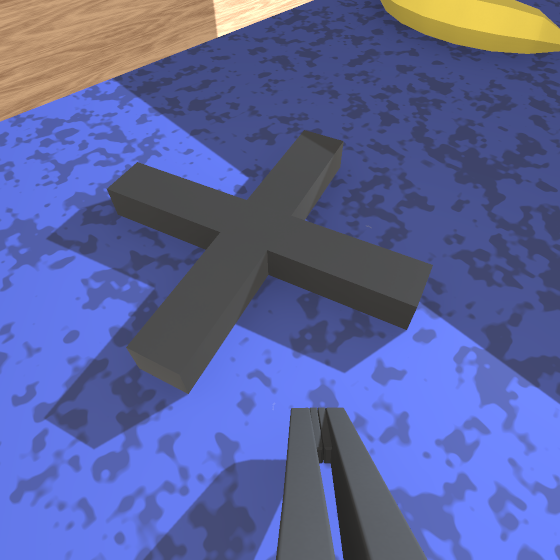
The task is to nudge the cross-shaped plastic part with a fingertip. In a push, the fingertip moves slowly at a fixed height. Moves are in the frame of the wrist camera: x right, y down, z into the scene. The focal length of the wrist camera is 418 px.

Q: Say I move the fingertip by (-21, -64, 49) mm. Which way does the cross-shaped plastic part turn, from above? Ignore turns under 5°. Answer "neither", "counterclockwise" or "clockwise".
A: neither

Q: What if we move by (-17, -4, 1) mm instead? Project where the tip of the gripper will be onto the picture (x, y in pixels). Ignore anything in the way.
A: (261, 401)
